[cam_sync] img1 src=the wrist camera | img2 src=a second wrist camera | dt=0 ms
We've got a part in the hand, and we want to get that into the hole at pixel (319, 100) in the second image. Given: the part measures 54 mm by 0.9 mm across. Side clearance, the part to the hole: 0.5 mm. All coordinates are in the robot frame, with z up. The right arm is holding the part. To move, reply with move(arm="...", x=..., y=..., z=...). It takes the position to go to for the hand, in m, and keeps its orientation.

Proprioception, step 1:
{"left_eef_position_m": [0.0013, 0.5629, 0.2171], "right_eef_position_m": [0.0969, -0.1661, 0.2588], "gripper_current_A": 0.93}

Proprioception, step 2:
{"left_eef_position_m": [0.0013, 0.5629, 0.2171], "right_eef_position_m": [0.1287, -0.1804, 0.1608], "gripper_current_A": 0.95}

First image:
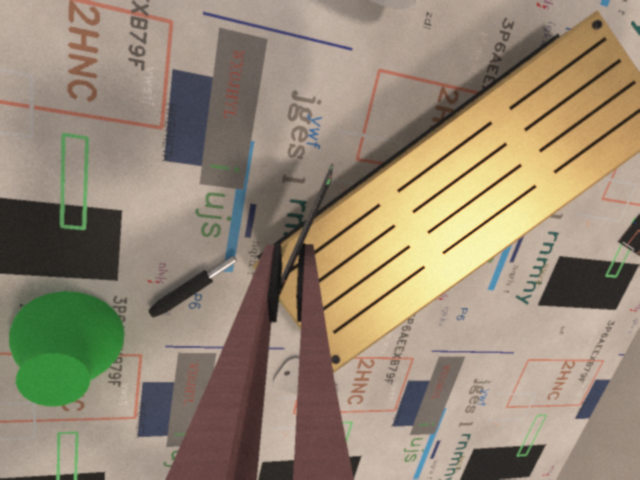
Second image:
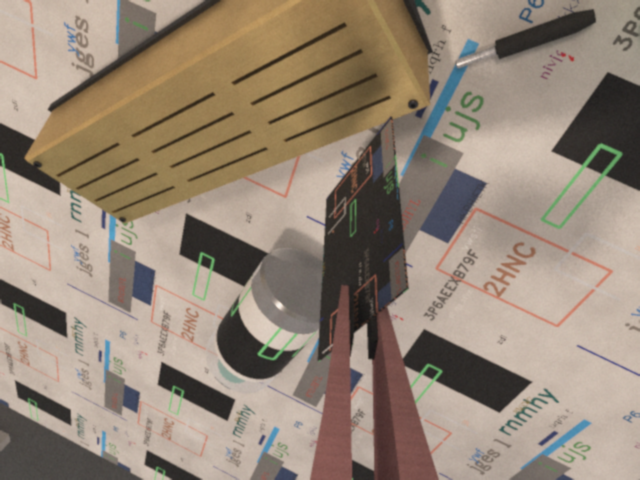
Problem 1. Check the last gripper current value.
0.95 A
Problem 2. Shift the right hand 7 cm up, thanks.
move(arm="right", x=0.1287, y=-0.1804, z=0.2308)
